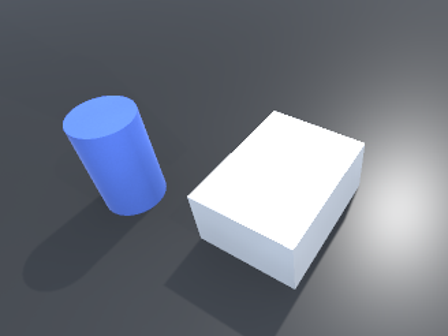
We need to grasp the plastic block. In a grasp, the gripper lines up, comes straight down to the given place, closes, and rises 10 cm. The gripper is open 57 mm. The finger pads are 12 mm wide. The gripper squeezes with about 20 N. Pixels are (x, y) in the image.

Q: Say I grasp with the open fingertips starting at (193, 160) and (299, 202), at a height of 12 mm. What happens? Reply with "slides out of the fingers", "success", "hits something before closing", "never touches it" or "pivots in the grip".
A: hits something before closing
